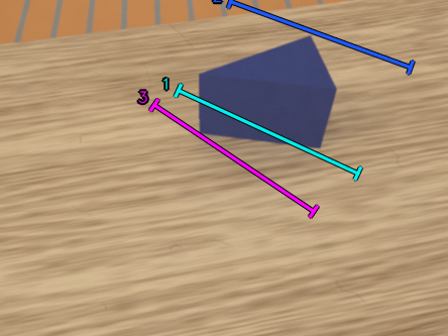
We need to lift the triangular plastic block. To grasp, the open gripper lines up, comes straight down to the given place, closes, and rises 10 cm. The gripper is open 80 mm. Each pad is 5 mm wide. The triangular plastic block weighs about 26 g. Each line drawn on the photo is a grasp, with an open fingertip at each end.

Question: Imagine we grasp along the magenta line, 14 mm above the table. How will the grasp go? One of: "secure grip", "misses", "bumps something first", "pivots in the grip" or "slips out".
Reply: misses
